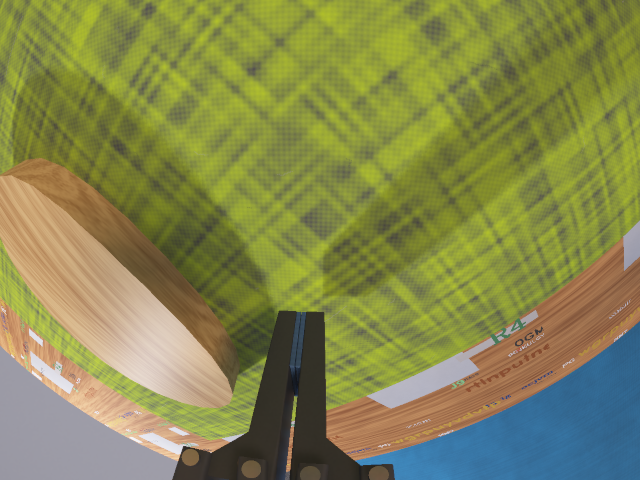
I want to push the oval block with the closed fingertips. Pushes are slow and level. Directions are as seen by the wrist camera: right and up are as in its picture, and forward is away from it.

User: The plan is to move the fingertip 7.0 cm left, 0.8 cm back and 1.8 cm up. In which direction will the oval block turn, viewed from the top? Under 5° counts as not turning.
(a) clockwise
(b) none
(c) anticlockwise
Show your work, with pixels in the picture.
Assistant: The push goes from (302, 329) to (120, 278).
In the picture, it goes mostly left.
The center of mass is at (109, 305).
The push's line passes above the center of mass.
Pushing left, above the center of mass, turns it counterclockwise.
Answer: c

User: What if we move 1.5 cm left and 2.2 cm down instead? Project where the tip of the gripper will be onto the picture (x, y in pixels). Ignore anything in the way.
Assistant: (265, 382)

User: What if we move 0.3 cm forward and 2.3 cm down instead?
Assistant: (304, 382)
